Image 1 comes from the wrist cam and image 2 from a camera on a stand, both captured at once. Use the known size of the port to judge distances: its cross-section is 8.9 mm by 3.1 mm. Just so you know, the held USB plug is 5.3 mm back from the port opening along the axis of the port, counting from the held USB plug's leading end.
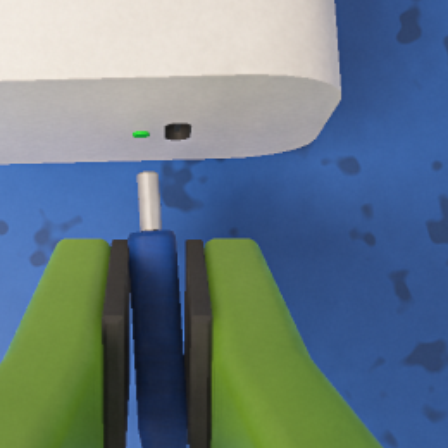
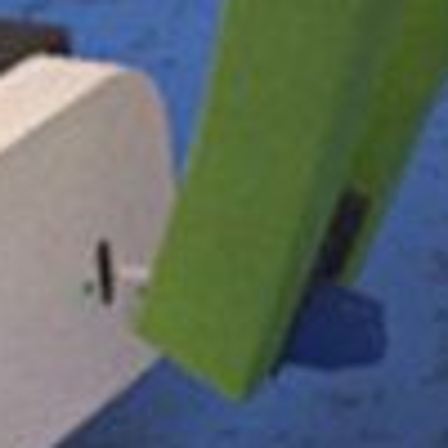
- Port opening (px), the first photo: [177, 131]
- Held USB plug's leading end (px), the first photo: [147, 177]
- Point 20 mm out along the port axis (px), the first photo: [183, 302]
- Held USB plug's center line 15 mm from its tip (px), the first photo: [155, 306]
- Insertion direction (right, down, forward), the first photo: [-0.03, -0.97, 0.26]
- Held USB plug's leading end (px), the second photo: [126, 296]
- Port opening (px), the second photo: [105, 272]
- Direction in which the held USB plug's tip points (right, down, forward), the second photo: [-0.85, -0.13, 0.51]
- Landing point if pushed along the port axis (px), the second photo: [90, 290]
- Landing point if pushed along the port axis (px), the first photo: [146, 134]
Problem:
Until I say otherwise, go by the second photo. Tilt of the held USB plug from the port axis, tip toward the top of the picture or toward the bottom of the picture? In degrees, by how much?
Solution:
Down, 1°
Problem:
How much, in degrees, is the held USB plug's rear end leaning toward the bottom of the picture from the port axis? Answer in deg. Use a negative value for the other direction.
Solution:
-1
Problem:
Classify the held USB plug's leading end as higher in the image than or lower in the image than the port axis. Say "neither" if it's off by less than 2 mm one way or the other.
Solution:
Lower
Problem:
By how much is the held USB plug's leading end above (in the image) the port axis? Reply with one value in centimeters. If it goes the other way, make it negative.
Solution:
-0.25
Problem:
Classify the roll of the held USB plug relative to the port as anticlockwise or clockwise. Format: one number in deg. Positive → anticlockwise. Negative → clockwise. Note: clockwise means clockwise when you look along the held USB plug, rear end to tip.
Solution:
0
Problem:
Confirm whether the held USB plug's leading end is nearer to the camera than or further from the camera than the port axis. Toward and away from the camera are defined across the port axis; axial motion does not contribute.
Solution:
Nearer
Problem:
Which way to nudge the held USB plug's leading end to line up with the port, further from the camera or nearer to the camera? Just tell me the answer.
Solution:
Further
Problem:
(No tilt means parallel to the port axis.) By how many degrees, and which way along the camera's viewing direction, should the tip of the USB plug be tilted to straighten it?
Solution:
2° away from the camera
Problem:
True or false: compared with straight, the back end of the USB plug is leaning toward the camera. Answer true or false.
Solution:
false
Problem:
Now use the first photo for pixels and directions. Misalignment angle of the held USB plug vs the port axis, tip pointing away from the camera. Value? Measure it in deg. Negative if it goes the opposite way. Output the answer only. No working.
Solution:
0
